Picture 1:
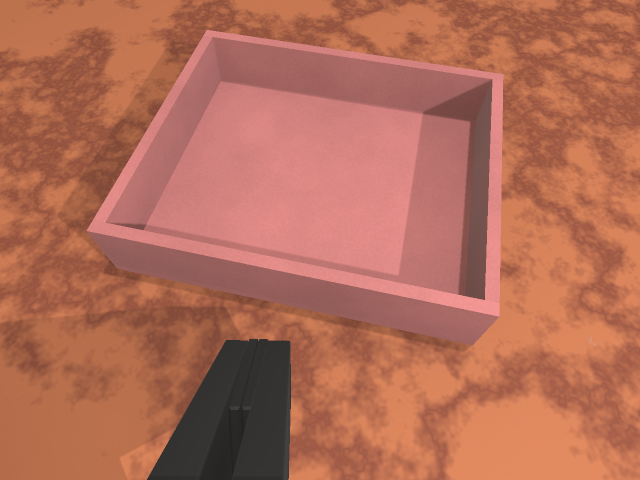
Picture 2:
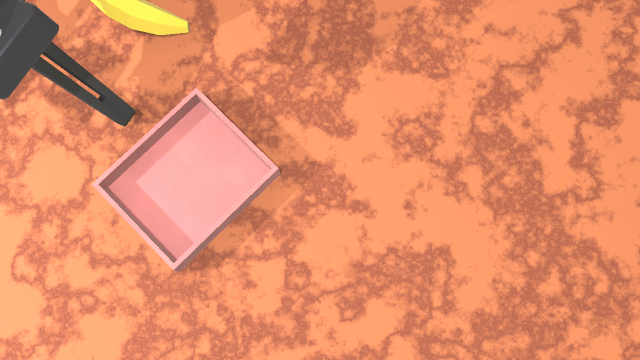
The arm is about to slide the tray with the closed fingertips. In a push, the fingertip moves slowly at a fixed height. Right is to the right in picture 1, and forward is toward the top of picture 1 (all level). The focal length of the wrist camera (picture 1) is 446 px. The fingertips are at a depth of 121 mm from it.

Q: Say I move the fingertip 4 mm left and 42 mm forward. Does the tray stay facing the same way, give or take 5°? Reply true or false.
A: false

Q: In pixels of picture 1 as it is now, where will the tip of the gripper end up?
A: [255, 236]

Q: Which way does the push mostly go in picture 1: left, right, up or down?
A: up
